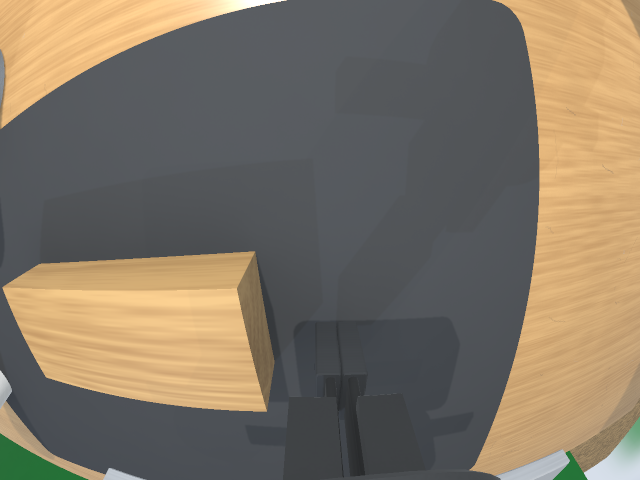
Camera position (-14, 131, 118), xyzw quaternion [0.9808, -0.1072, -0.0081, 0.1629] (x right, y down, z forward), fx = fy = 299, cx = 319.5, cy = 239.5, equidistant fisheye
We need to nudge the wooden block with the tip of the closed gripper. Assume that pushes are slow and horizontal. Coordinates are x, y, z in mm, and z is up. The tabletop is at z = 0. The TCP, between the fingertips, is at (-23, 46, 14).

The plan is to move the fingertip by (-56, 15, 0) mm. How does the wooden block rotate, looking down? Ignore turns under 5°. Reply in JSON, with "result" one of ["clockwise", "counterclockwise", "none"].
{"result": "none"}
